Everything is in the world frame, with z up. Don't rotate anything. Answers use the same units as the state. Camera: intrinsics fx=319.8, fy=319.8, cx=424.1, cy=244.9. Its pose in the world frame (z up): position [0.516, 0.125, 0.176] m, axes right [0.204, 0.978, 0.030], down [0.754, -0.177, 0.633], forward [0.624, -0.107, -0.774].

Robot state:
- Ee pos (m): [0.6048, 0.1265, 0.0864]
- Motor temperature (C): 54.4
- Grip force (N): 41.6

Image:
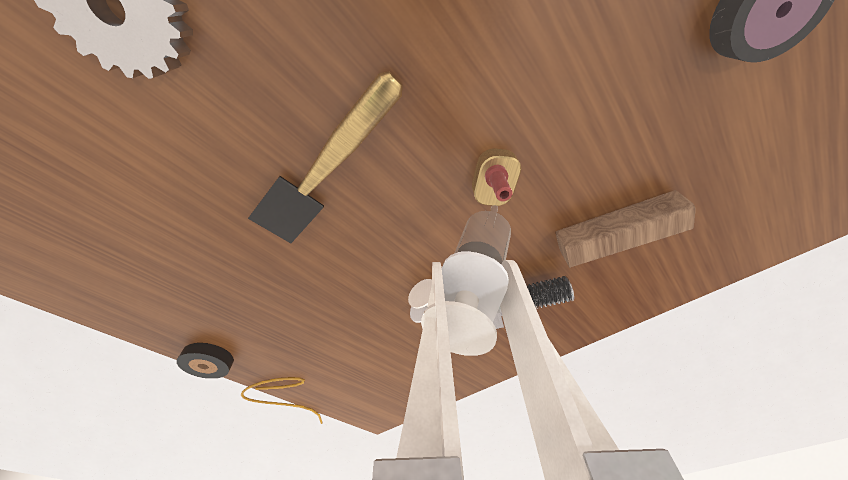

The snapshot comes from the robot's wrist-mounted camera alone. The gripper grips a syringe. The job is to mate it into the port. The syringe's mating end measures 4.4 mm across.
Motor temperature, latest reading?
54.4 C
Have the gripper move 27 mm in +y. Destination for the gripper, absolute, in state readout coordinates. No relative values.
[0.6048, 0.1535, 0.0864]
